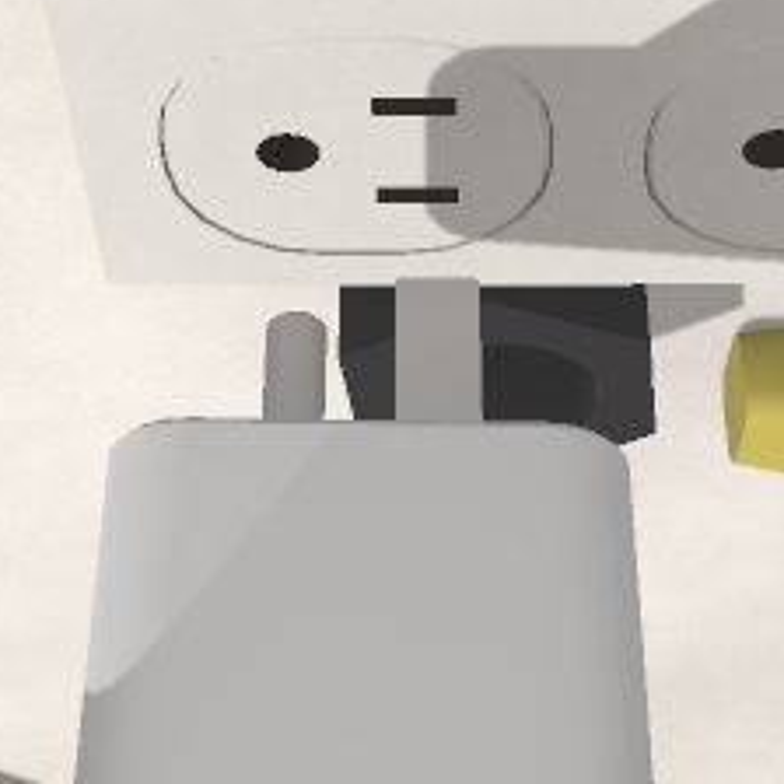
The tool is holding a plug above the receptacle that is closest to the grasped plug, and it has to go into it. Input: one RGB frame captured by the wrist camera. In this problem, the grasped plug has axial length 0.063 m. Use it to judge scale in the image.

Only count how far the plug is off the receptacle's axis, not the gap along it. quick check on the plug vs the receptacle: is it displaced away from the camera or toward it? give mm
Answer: toward the camera, 2.8 mm

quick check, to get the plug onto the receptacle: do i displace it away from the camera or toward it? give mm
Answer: away from the camera, 2.8 mm

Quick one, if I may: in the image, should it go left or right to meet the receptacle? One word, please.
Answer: left

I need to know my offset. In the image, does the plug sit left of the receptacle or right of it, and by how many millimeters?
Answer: Right of it, 1.5 mm

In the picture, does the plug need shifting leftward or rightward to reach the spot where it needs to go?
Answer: It needs shifting leftward.
